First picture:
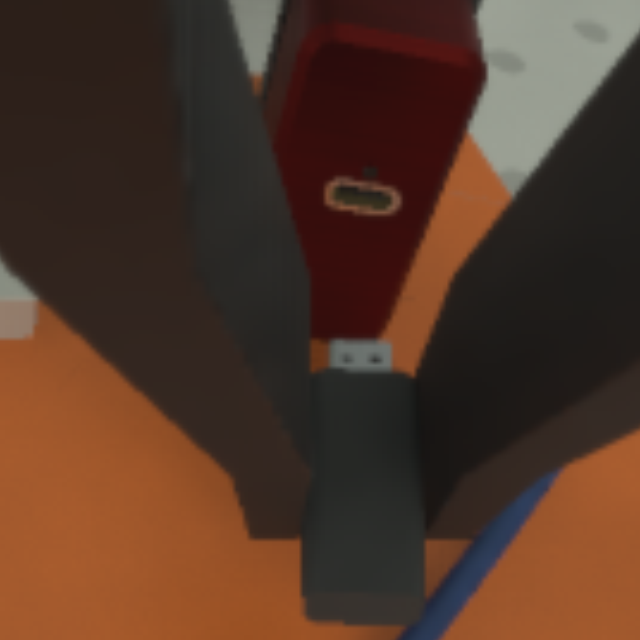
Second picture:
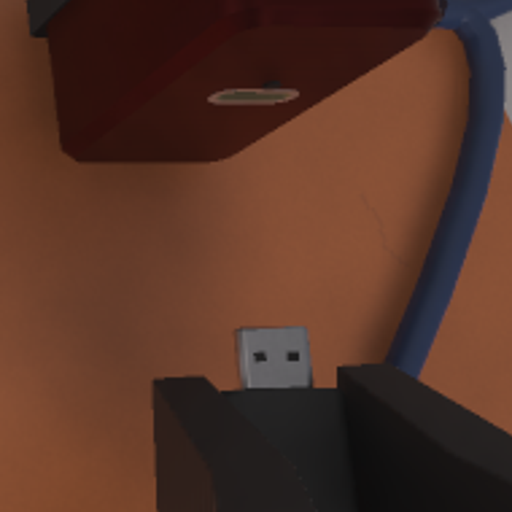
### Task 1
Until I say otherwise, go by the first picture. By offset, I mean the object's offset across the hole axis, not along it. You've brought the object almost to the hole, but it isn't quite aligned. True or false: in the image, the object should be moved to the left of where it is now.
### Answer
False

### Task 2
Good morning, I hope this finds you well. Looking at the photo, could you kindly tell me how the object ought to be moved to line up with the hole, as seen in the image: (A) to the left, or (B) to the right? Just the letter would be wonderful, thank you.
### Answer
B

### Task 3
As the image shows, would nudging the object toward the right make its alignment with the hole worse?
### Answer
No

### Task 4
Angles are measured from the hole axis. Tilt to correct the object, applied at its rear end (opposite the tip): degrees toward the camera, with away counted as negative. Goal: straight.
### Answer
3°

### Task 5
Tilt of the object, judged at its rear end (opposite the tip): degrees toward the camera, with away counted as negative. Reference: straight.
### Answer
-3°

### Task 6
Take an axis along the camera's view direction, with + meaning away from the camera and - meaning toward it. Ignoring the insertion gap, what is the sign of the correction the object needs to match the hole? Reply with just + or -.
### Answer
-

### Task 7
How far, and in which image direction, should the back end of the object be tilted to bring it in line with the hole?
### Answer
2° to the right

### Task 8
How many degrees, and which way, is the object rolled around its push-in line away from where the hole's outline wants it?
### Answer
12° counterclockwise.

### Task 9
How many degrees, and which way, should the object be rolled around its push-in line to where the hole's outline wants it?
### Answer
12° clockwise.
